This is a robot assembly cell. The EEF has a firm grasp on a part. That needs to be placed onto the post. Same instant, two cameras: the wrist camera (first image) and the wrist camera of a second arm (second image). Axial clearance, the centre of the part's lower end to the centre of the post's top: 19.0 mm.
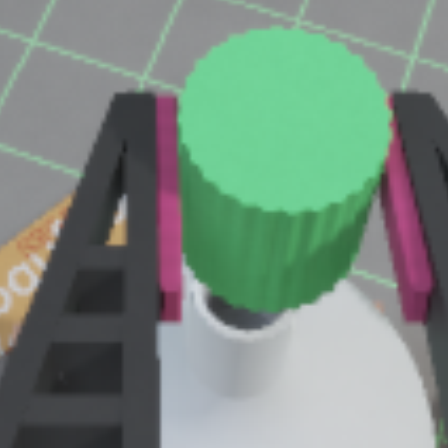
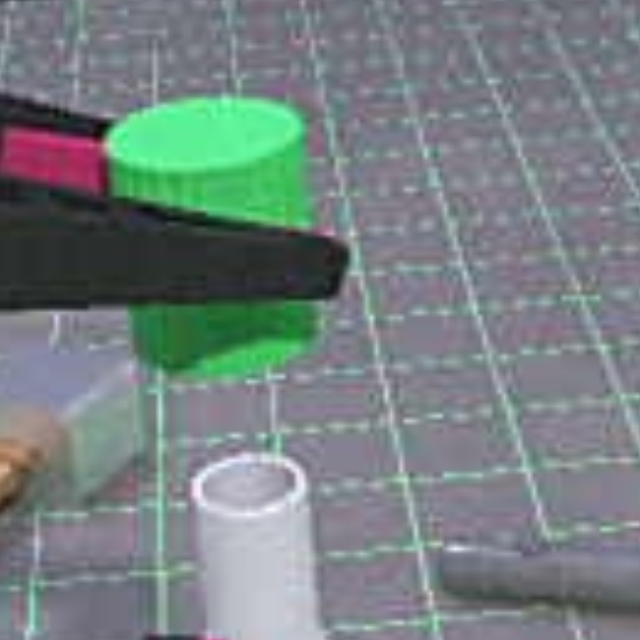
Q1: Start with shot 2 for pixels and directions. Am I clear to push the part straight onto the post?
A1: Not yet. Shift the part 0.8 mm right and 1.4 mm to the far side. Then guide it straight on.
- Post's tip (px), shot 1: (246, 287)
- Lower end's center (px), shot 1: (267, 224)
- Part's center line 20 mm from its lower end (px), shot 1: (282, 128)
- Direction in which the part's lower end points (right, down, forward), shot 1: [0.00, 0.57, 0.82]
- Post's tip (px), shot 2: (248, 483)
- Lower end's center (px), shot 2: (225, 334)
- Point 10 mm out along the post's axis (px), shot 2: (240, 402)
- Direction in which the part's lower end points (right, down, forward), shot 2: [0.08, 0.85, 0.51]
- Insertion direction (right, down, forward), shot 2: [0.08, 0.85, 0.51]
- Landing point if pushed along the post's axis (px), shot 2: (241, 490)
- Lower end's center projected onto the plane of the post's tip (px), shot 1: (255, 297)
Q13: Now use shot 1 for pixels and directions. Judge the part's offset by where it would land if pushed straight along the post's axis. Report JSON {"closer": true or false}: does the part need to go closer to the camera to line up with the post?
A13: {"closer": false}
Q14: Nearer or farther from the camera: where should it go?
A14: farther
